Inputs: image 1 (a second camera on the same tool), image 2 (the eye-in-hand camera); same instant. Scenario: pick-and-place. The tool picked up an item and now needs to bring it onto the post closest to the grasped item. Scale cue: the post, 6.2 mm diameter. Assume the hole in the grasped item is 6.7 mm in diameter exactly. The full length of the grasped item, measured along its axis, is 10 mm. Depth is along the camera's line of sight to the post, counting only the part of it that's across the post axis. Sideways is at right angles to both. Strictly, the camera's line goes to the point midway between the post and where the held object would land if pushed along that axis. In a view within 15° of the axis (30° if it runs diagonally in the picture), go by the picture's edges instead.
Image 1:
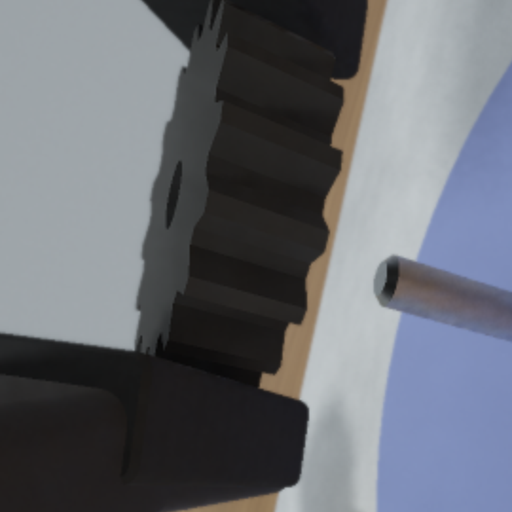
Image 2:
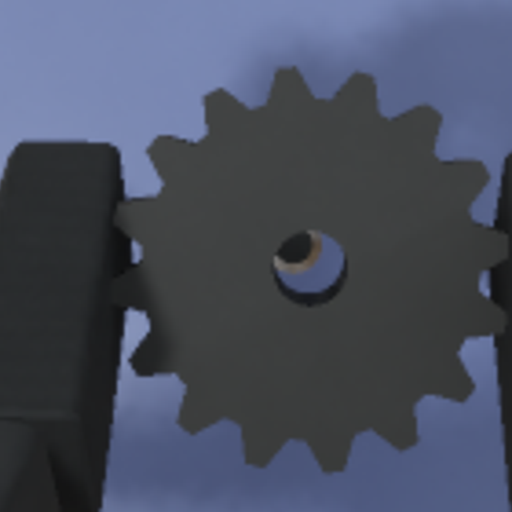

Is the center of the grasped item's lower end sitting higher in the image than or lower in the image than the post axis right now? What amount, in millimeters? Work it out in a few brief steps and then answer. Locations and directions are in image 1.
Leading end at [274, 229], post at [380, 278]
Gap along the axis ≈ 12.8 mm
Pushed straight on, it lands at [385, 263]
Its miss has a component of 16.1 px toward the top of the picture
Scale that way ≈ 8.74 px/mm
Offset = 16.1 / 8.74 = 1.8 mm
=> 1.8 mm higher

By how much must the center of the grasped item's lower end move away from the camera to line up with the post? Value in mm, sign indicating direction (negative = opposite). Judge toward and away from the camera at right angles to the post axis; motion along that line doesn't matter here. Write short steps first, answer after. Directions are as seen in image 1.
Leading end at [274, 229], post at [380, 278]
Gap along the axis ≈ 12.8 mm
Pushed straight on, it lands at [385, 263]
Its miss has a component of 1.3 px nearer to the camera
Scale that way ≈ 2.92 px/mm
Offset = 1.3 / 2.92 = 0.4 mm
=> +0.4

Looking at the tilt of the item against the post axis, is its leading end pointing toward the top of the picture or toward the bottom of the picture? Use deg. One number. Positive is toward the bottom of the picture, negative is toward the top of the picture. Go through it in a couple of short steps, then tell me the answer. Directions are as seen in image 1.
Leading end at [274, 229]
10 mm back along its center line: [175, 195]
If it were straight, that would be at [174, 197]
The difference has a component of 2.5 px toward the top of the picture
At about 10.38 px/mm, that's 2.5 / 10.38 = 0.2 mm
Its back end leans asin(0.2 / 10) = 1° that way, so its leading end points toward the bottom of the picture
=> +1

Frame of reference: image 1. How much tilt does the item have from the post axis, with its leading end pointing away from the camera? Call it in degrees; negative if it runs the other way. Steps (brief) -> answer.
If it were straight, the item would be seen about 78° from end-on
It's seen about 76° from end-on
Its back end leans 78 - 76 = 2° nearer to the camera, so its leading end points further from the camera
=> +2
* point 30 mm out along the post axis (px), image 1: [89, 192]
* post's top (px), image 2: [293, 244]
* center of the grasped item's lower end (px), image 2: [308, 258]
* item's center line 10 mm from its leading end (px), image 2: [310, 268]
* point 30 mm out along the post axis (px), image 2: [289, 256]
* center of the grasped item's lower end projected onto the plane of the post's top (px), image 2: [308, 253]

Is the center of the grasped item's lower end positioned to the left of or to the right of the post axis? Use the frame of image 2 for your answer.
right

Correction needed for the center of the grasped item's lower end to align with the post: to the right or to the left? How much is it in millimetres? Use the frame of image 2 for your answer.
1.7 mm left
